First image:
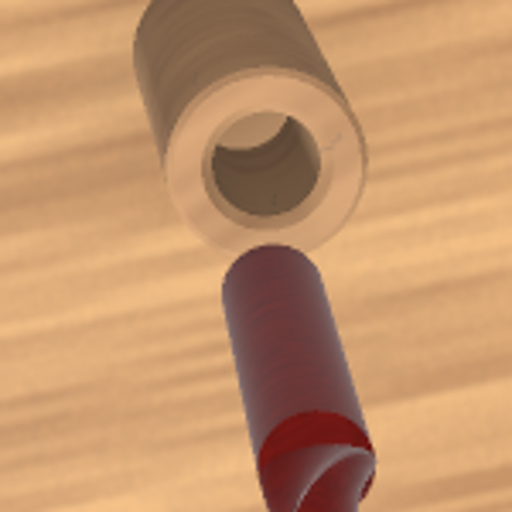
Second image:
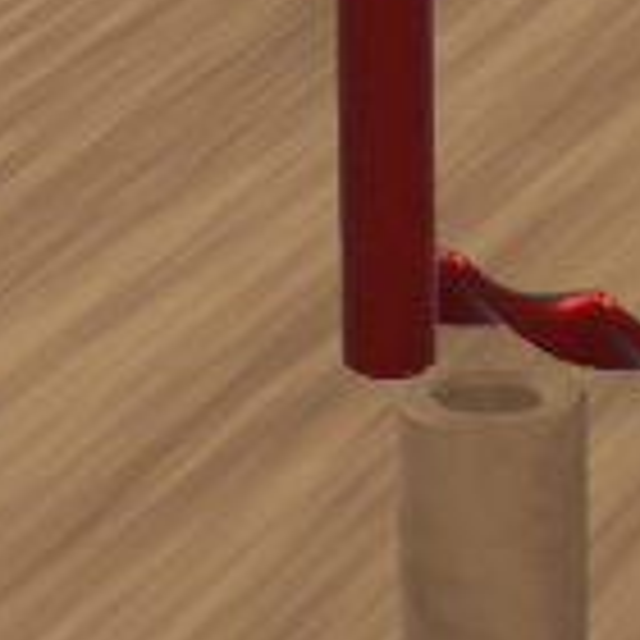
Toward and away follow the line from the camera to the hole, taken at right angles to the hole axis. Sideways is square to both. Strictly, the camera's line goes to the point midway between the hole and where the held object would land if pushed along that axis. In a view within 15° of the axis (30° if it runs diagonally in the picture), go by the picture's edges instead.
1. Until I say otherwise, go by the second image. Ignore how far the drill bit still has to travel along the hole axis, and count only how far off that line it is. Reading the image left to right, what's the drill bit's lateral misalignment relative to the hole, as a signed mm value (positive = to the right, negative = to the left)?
-6.1 mm
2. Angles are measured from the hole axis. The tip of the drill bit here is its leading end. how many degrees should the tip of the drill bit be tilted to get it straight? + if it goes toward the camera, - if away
-2°
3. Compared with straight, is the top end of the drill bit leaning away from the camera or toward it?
Away
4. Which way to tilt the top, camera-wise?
Toward the camera.
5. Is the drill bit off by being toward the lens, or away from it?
Away from the lens, 3.7 mm.
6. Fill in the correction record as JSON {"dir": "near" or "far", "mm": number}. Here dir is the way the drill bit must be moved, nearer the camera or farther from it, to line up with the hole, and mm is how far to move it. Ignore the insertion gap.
{"dir": "near", "mm": 3.7}
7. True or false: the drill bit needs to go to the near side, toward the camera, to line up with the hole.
True
